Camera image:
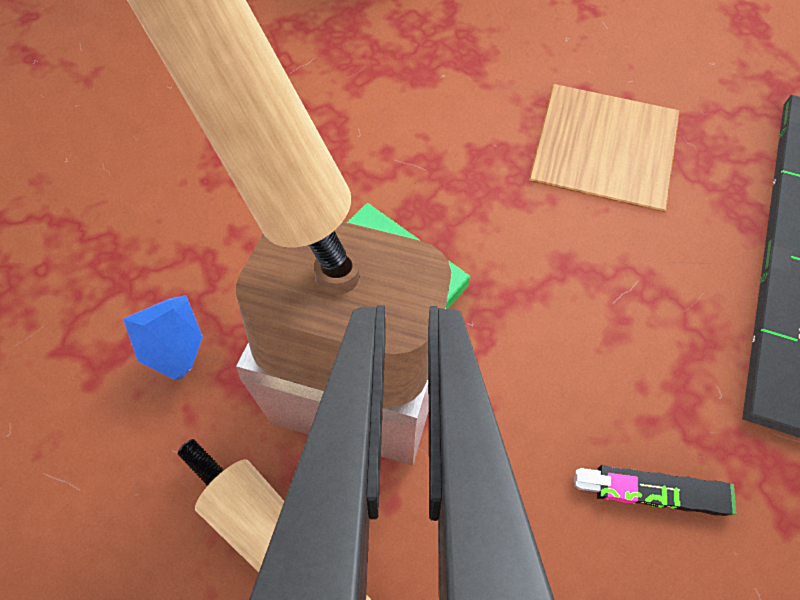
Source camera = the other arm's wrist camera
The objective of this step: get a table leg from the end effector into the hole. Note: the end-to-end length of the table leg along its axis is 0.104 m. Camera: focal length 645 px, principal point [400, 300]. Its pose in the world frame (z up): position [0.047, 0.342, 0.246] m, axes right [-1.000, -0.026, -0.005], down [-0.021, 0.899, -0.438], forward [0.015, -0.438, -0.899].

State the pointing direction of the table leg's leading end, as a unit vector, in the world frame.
[-0.26, 0.14, -0.96]

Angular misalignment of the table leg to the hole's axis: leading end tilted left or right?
right

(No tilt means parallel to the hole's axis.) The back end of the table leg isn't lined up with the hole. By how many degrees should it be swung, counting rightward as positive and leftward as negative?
+18°

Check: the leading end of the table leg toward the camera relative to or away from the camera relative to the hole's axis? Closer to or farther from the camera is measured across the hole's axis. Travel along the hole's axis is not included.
away

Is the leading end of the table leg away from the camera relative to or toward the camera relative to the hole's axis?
away

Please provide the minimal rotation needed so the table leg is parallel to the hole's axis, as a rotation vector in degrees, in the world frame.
[2, -17, -3]

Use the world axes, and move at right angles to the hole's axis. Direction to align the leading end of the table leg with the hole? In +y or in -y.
+y

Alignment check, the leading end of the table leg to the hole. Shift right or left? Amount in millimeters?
1 mm right

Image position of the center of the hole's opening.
[336, 265]

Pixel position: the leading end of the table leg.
[333, 258]

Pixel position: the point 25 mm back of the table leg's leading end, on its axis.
[298, 196]

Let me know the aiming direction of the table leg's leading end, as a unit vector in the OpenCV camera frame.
[0.26, 0.55, 0.80]

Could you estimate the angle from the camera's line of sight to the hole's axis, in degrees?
39

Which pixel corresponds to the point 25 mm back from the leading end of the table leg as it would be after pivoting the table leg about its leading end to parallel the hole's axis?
[329, 192]

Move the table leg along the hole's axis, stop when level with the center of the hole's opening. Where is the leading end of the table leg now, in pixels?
[333, 261]
